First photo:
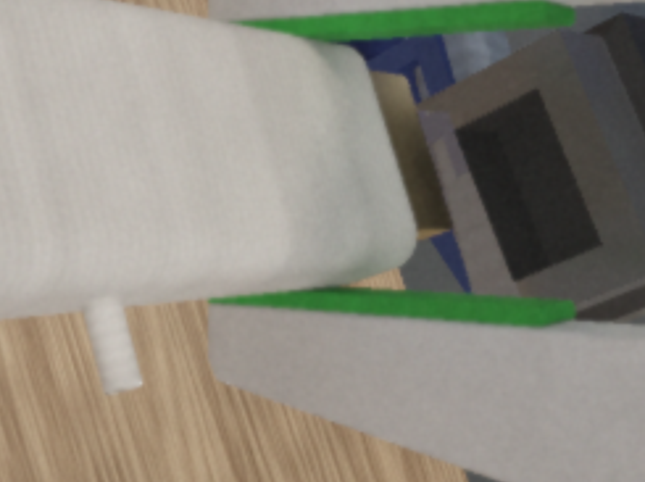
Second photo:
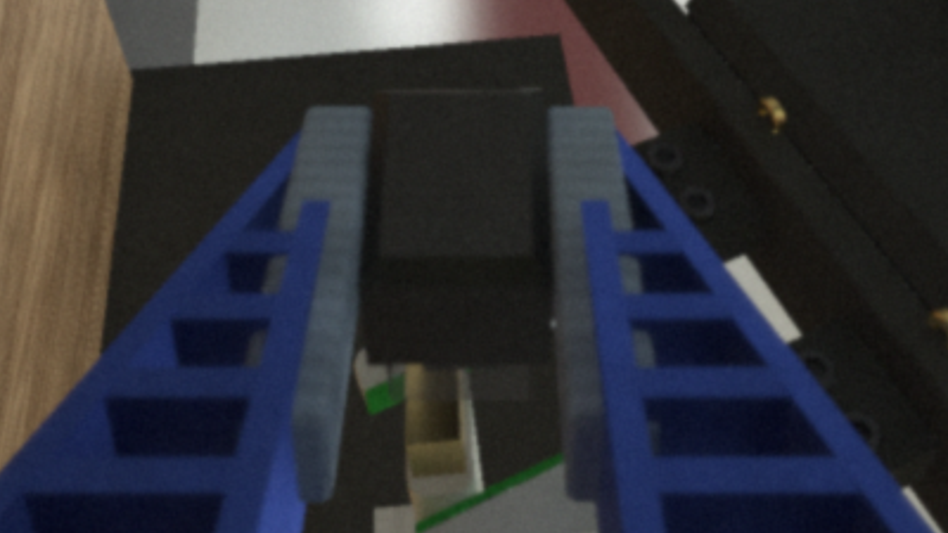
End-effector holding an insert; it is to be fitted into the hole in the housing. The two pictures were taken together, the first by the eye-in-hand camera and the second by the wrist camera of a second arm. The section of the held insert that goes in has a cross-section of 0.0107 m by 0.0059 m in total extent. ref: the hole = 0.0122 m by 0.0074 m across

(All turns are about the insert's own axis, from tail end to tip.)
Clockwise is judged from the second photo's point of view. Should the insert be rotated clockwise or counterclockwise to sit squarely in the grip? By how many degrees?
Counterclockwise, 20°

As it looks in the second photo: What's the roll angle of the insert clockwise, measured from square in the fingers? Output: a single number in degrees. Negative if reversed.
20

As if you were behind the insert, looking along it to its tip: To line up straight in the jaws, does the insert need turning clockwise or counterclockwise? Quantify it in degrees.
Clockwise, 20°
